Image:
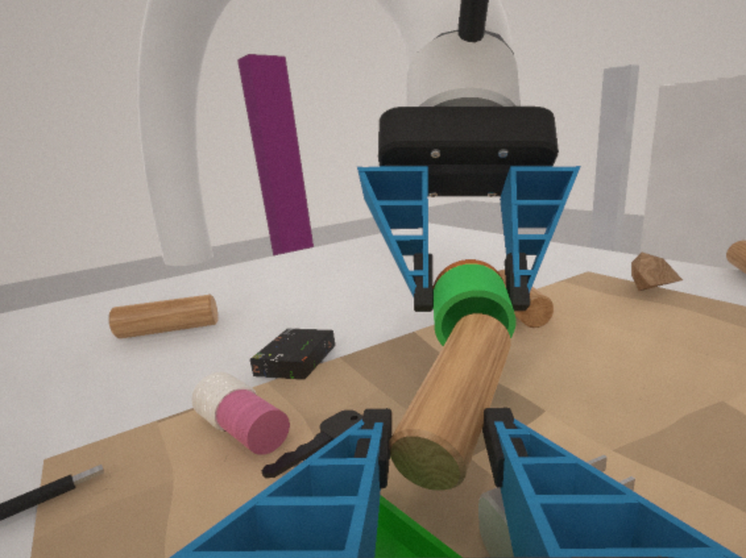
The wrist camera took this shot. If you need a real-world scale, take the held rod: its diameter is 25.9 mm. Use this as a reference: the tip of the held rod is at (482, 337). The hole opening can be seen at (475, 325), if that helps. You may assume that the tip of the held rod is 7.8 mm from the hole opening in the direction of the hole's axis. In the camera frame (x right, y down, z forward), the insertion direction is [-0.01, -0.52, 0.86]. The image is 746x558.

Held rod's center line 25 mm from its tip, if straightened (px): (490, 373)
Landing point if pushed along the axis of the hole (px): (480, 327)
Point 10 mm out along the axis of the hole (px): (477, 338)
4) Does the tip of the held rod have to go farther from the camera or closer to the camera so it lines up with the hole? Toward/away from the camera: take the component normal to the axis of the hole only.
Closer
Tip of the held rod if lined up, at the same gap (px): (477, 335)
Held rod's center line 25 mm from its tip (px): (467, 370)
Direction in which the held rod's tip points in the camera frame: [0.35, -0.48, 0.81]
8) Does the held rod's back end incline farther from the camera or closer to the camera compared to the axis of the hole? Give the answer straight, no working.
Closer
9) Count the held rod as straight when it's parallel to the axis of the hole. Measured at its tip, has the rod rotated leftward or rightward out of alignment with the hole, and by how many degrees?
Rightward, 20°
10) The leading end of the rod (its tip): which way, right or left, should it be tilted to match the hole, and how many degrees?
Left, 20°
